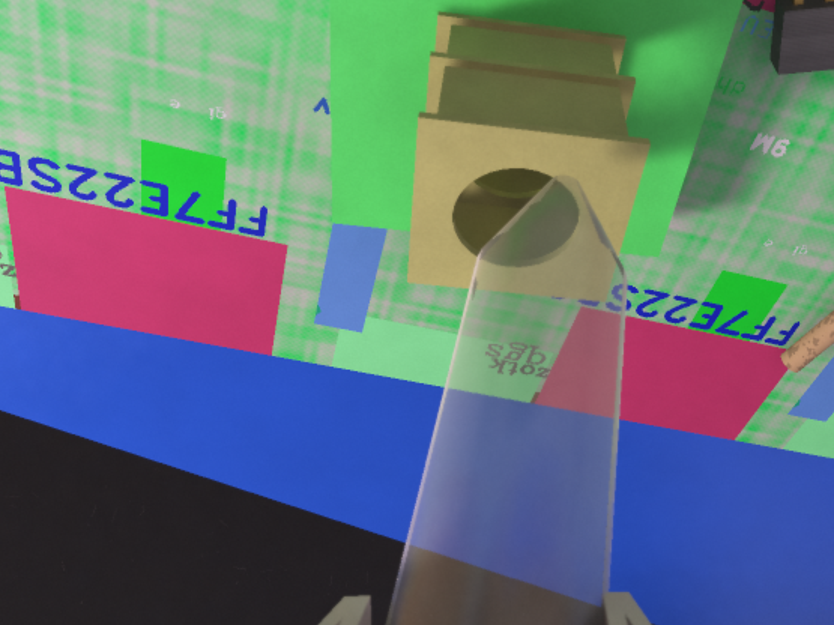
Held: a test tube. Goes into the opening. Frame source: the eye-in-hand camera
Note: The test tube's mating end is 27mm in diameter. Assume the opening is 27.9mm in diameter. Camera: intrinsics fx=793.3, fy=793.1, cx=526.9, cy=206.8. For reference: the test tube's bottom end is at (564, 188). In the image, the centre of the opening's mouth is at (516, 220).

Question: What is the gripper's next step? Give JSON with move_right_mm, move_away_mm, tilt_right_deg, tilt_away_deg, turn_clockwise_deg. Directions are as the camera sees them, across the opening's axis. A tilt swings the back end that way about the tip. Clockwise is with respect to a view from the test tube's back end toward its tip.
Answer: {"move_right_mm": -10.2, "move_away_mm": 14.8, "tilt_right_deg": 8, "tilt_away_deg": -5, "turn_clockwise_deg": 0}
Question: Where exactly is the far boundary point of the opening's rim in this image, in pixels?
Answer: (518, 267)
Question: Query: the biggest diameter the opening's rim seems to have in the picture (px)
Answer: 127 px
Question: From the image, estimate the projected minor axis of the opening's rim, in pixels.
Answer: 98 px
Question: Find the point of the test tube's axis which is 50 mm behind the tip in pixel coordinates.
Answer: (530, 405)
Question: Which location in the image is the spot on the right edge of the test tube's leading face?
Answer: (581, 189)
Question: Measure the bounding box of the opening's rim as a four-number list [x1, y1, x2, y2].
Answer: [452, 168, 579, 267]
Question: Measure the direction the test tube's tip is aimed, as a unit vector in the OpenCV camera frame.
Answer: [0.14, -0.68, 0.72]
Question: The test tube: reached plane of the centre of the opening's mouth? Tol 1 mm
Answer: No
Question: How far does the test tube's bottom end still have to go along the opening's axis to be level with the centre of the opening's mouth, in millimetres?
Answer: 8.6 mm
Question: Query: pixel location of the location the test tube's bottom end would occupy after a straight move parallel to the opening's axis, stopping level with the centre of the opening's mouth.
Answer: (562, 163)
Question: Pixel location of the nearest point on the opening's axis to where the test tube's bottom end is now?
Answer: (516, 246)
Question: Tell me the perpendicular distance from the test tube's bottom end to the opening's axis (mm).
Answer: 18.0 mm
